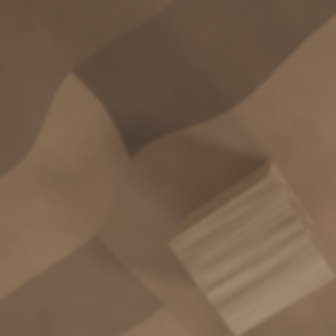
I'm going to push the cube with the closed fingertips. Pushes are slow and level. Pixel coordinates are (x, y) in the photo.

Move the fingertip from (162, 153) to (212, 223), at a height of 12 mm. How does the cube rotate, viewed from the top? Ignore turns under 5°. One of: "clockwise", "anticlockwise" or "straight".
anticlockwise
